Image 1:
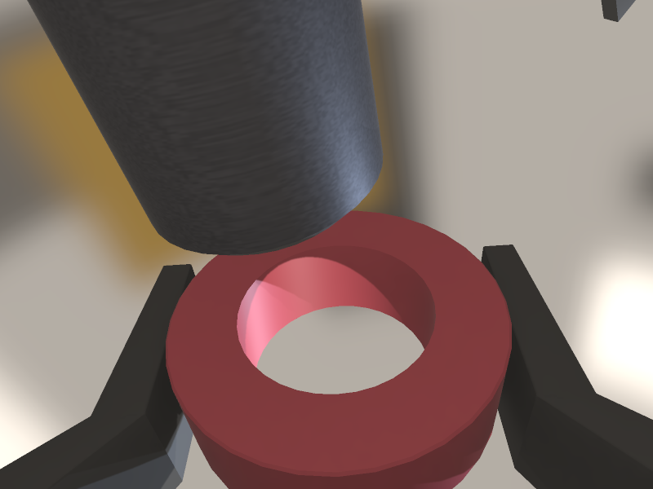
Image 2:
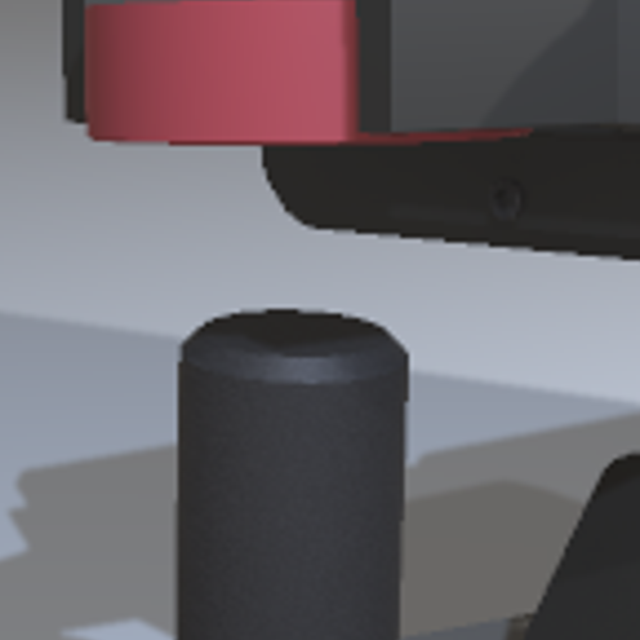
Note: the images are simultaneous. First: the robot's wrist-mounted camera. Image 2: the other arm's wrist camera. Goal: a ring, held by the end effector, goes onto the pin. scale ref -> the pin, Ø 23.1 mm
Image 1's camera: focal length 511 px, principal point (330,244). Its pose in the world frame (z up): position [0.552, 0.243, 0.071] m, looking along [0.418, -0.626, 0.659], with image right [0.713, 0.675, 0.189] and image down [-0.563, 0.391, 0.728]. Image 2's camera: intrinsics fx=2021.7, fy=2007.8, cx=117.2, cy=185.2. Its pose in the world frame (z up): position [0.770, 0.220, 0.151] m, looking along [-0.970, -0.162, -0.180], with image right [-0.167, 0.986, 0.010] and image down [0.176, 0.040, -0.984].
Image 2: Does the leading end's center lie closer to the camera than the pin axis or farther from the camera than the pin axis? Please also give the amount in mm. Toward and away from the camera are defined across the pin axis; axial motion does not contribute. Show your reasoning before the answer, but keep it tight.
Image 2: leading end at (307,134), pin at (294,332)
Image 1: leading end at (335,308), pin at (269,188)
Let g be the gap along the axis, d the offset away from image 2's camera, and s the offset to the right in image 2
s ≈ 0.8 mm
In image 2 it looks 19.3 mm out along the axis: 0.97 g + 0.25 d = 19.3
In image 1 it looks 3.0 mm across the axis (right is positive): -0.92 d + 0.4 s = 3.0
Solving: g = 20.6 mm, d = -2.9 mm
So: 2.9 mm closer
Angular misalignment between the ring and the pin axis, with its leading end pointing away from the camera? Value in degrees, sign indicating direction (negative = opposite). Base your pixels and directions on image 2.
-6
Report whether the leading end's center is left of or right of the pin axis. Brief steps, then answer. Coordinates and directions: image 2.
Leading end at (307,134), pin at (294,332)
Gap along the axis ≈ 20.7 mm
Pushed straight on, it lands at (301,340)
Its miss has a component of 7.5 px right
Scale that way ≈ 10.06 px/mm
Offset = 7.5 / 10.06 = 0.7 mm
So: right
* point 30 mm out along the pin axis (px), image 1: (327,361)
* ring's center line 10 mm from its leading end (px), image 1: (340,357)
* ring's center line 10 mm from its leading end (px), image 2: (306,32)
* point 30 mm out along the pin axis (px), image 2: (302,37)
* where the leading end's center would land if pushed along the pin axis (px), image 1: (297,176)
